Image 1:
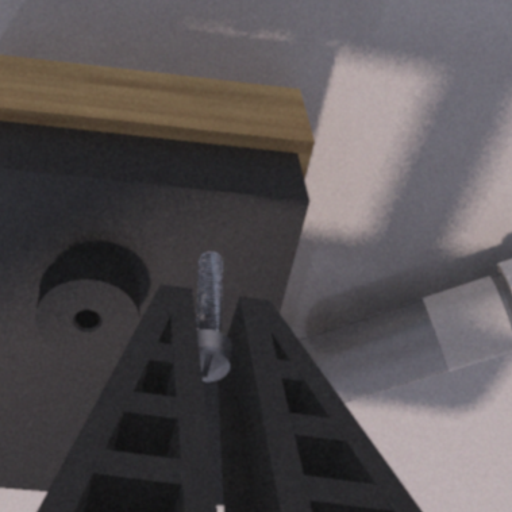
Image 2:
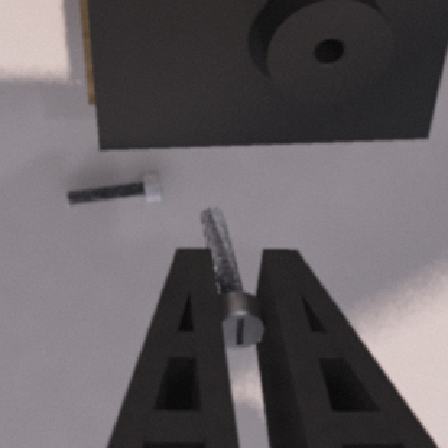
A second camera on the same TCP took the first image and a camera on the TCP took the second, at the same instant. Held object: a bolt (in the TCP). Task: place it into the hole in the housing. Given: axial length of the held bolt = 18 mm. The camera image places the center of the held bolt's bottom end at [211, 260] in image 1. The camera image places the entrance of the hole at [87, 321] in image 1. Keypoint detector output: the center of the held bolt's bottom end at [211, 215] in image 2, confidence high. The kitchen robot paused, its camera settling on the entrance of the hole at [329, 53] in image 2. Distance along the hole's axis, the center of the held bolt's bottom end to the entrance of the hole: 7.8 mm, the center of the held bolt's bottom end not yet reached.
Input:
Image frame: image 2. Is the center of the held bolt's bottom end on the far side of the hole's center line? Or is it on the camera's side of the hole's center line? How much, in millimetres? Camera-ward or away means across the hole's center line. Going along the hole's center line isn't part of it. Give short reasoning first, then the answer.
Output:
Image 2: leading end at [211, 215], hole at [329, 53]
Image 1: leading end at [211, 260], hole at [87, 321]
Let g be the gap along the axis, d the offset away from image 2's camera, and s the offset to the right in image 2
s ≈ -18.4 mm
In image 2 it looks 13.9 mm out along the axis: 0.59 g + 0.79 d + 0.13 s = 13.9
In image 1 it looks -8.8 mm out along the axis: 0.64 g - 0.75 d + 0.16 s = -8.8
Solving: g = 8.0 mm, d = 14.6 mm
So: 14.6 mm to the far side

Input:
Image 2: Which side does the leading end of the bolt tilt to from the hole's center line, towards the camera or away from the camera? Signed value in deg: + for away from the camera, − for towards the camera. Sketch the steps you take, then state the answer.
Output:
If it were straight, the bolt would be seen about 46° from end-on
It's seen about 42° from end-on
Its rear end leans 46 - 42 = 4° towards the camera, so its leading end points away from the camera
So: 4

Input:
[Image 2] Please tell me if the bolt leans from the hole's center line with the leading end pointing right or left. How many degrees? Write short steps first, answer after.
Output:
Leading end at [211, 215]
10 mm back along its center line: [225, 273]
If it were straight, that would be at [219, 279]
The difference has a component of 7.4 px right
At about 8.76 px/mm, that's 7.4 / 8.76 = 0.8 mm
Its rear end leans asin(0.8 / 10) = 5° that way, so its leading end points left
So: 5° left
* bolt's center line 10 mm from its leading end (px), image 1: [208, 314]
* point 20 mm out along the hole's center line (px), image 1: [79, 421]
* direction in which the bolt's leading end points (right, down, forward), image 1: [0.08, -0.66, 0.74]
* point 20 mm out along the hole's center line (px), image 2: [373, 166]
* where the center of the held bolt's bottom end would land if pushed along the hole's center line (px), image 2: [206, 173]
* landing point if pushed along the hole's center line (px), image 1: [208, 225]

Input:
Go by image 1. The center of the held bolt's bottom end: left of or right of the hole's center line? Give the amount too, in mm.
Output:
16.6 mm right

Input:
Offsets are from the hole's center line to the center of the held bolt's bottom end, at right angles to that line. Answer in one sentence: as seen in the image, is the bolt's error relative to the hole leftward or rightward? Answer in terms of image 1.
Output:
Its error is rightward.
